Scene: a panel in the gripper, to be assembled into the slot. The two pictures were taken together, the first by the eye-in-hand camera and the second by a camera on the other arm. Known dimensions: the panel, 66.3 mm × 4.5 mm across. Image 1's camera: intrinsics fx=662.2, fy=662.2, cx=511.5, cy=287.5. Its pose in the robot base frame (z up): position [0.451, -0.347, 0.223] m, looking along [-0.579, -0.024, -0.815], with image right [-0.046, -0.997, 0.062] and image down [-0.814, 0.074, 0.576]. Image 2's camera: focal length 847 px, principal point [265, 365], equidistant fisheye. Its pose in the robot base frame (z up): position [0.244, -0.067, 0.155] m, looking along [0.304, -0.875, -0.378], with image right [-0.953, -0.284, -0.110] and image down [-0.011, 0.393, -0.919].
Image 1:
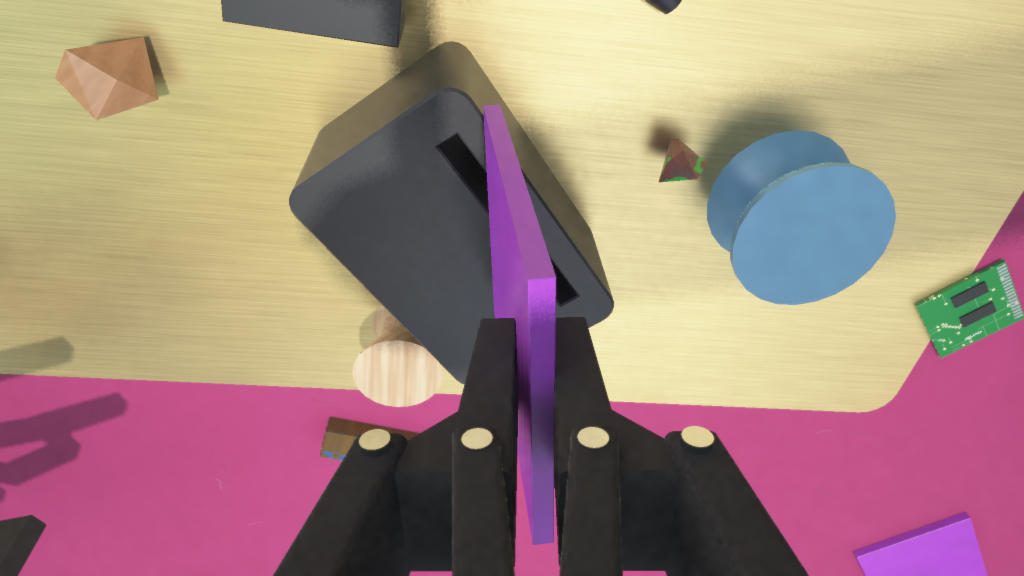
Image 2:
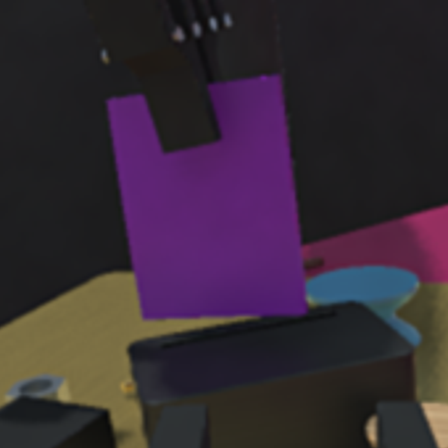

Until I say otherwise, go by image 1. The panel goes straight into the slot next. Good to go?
No. Tilt the panel's back end 3.3 degrees left, pivoting on its leading end. Turn it 31.5 degrees counterclockwise, as seen from its back end. Move the panel 4.7 mm right and 8.3 mm away from the camera. Then slide it straight in.

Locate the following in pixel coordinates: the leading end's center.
[496, 217]

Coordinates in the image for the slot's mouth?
[513, 227]

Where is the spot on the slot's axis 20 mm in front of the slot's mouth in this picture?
[518, 263]

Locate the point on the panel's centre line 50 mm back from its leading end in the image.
[518, 317]

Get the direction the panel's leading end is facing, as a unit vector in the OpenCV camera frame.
[-0.12, -0.54, 0.83]

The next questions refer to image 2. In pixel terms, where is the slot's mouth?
[249, 328]

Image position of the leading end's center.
[222, 315]

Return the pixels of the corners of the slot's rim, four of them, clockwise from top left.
[160, 342], [331, 310], [336, 315], [162, 348]

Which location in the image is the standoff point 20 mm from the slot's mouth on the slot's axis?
[242, 278]

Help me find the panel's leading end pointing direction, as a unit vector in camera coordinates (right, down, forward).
[0.13, 0.94, 0.32]

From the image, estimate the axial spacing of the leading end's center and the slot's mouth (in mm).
7.2 mm

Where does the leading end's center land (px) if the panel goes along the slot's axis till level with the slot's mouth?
[225, 333]

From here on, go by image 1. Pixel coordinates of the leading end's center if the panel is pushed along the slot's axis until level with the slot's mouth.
[495, 205]
